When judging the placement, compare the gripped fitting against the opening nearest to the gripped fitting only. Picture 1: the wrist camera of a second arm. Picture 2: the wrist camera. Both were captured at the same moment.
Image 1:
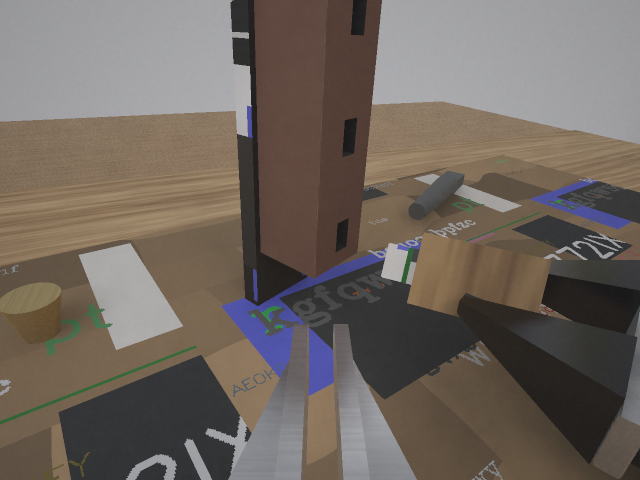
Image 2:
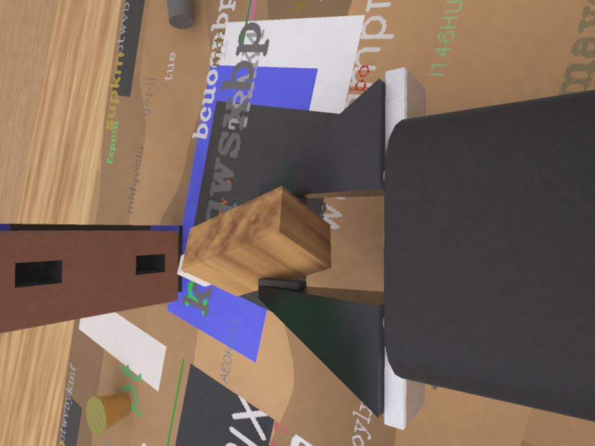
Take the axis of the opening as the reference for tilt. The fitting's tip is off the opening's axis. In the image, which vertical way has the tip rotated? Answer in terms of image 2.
Down

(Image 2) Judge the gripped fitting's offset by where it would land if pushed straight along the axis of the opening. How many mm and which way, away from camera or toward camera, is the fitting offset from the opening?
2.2 mm away from the camera.

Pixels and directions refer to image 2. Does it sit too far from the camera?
Yes.

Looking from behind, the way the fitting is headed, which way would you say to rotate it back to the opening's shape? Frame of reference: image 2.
Counterclockwise.

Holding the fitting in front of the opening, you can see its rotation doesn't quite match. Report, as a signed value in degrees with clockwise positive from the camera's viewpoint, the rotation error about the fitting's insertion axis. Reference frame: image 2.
+28 degrees

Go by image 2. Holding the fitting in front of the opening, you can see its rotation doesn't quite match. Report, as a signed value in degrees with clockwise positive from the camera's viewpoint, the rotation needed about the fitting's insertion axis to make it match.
-28 degrees

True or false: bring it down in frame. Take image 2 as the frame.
False

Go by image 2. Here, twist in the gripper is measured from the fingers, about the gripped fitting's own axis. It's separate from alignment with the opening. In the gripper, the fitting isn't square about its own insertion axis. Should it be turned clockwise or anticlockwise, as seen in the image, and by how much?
anticlockwise, 28°

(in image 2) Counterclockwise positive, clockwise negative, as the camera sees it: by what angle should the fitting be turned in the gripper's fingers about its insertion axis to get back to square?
28°

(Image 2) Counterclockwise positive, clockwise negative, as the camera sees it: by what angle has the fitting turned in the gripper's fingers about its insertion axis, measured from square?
-28°
